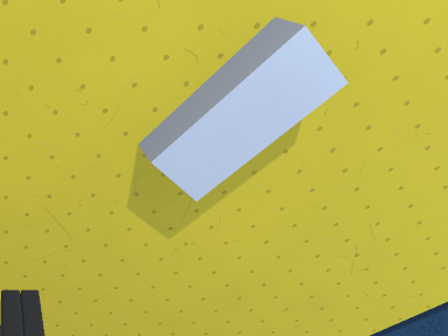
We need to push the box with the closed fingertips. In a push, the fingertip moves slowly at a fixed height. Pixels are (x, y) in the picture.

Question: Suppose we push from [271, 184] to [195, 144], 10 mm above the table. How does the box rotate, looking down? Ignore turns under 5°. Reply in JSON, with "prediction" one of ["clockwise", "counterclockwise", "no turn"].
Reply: {"prediction": "clockwise"}

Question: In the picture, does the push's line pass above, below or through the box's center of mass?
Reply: Below it

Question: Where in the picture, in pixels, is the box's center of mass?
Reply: [232, 116]

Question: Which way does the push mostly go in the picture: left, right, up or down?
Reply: left
